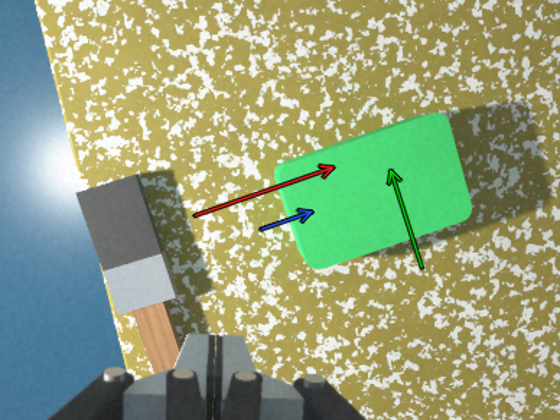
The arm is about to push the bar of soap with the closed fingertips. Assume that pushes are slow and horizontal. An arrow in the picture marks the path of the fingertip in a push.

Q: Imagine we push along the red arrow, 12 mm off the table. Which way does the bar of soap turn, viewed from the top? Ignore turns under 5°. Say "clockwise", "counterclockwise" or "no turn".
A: clockwise
